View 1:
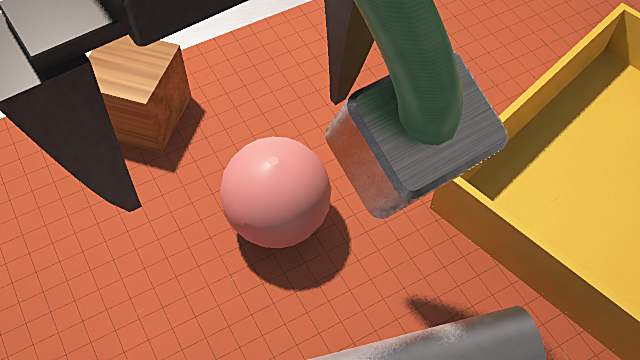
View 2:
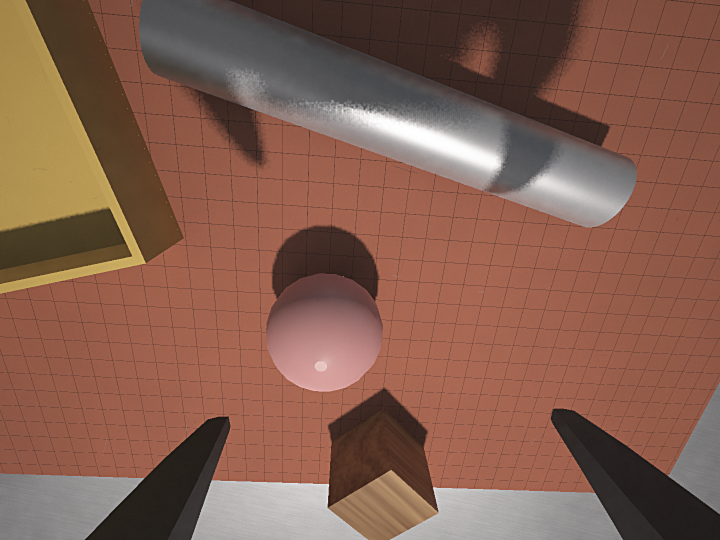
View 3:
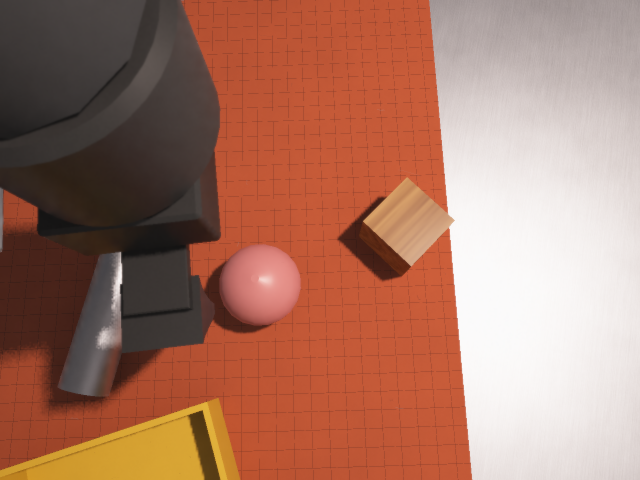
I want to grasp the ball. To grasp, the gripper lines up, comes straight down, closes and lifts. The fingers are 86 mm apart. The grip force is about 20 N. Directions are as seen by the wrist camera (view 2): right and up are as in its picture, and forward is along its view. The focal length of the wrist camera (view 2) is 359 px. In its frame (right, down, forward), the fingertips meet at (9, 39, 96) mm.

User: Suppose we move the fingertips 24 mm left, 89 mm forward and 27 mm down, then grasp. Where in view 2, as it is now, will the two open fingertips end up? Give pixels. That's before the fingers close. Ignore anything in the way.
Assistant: (246, 399) and (413, 396)

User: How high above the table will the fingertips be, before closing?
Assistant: 30 mm

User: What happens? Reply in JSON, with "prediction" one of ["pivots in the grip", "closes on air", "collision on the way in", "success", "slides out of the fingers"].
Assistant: {"prediction": "closes on air"}

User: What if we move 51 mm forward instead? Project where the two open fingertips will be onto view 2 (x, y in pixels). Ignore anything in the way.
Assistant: (275, 368) and (485, 364)

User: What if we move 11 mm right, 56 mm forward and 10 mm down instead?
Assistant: (304, 389) and (506, 385)

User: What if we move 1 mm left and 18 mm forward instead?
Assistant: (248, 397) and (519, 391)

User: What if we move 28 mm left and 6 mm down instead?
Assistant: (125, 445) and (449, 436)
